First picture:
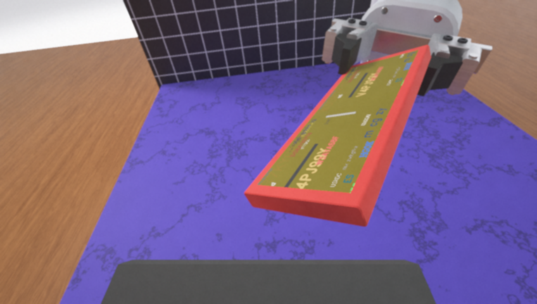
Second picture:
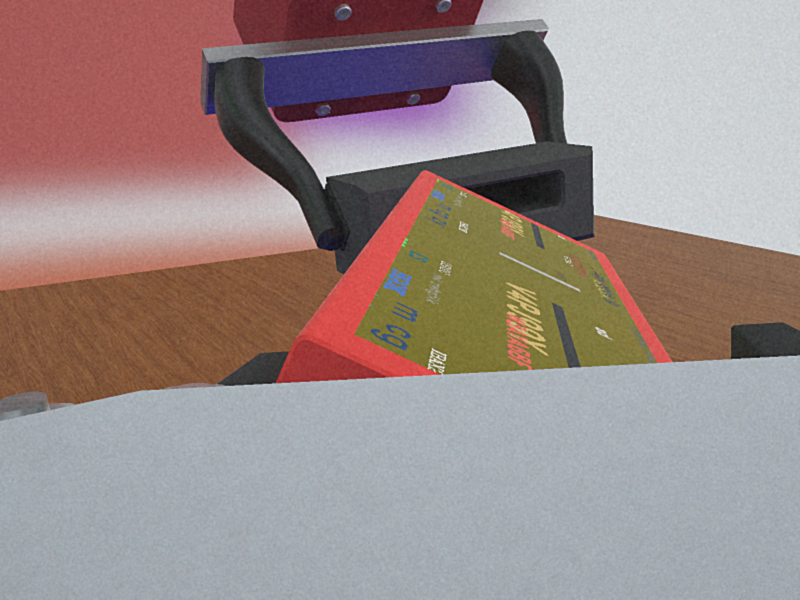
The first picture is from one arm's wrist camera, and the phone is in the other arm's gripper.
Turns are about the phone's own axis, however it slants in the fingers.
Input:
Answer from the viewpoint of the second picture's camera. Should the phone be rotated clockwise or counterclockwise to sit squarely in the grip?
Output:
counterclockwise
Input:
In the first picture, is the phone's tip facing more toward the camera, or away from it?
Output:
toward
